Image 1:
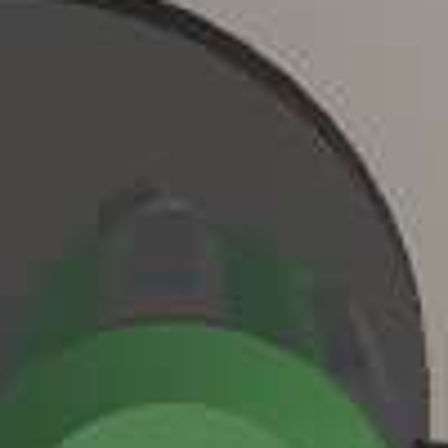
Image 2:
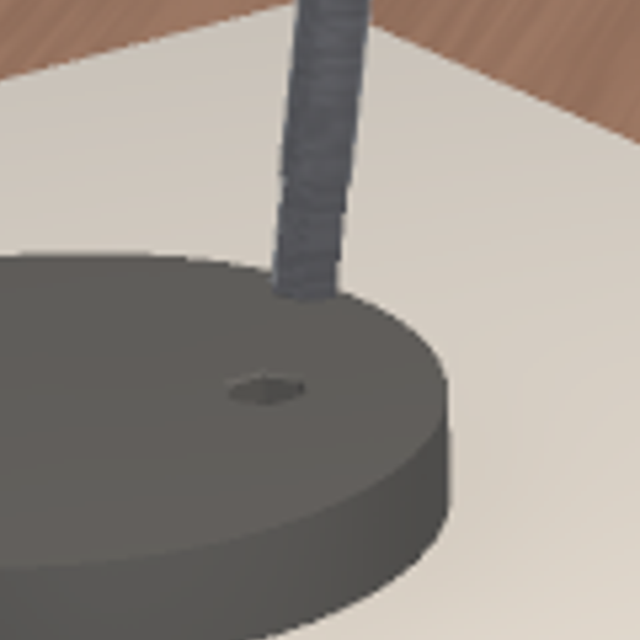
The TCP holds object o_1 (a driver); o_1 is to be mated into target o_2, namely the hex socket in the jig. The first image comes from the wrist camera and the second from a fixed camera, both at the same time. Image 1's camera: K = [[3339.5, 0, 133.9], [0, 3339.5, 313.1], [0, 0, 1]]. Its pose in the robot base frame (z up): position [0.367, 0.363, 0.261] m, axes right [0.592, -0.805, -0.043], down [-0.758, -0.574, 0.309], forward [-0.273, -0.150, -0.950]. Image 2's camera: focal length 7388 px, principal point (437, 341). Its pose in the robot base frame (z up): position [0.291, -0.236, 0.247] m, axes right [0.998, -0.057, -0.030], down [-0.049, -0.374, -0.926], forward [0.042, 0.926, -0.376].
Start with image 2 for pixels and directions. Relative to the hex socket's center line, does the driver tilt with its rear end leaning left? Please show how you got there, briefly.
Tip at (302, 292)
20 mm back along its center line: (327, 59)
If it were straight, that would be at (293, 63)
The difference has a component of 34.3 px right
At about 12.33 px/mm, that's 34.3 / 12.33 = 2.8 mm
Its rear end leans asin(2.8 / 20) = 8° that way, so its tip points left
Answer: no
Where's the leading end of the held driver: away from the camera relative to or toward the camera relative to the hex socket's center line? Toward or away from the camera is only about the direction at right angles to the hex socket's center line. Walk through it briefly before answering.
Image 2: tip at (302, 292), hex socket at (265, 388)
Image 1: tip at (167, 233), hex socket at (137, 228)
Let g be the gap along the axis, d the offset away from image 2's camera, and s the offset to the right in image 2
s ≈ 3.4 mm
In image 2 it looks 7.7 mm out along the axis: 0.92 g + 0.38 d = 7.7
In image 1 it looks 2.3 mm across the axis (right is positive): -0.87 d + 0.49 s = 2.3
Solving: g = 8.7 mm, d = -0.7 mm
Answer: toward
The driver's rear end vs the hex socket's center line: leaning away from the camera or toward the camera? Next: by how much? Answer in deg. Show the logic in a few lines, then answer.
If it were straight, the driver would be seen about 68° from end-on
It's seen about 72° from end-on
Its rear end leans 72 - 68 = 4° away from the camera, so its tip points toward the camera
Answer: away, 4°
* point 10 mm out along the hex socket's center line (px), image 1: (131, 267)
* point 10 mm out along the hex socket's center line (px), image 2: (260, 275)
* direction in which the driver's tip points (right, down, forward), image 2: [-0.11, 0.94, 0.31]
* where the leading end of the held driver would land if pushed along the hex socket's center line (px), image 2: (306, 390)
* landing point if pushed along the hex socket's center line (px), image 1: (171, 201)
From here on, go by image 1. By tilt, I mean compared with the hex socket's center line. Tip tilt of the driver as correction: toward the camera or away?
As correction, the tip should be tilted 9° toward the camera.
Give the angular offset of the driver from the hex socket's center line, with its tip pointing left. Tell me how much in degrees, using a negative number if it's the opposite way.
1
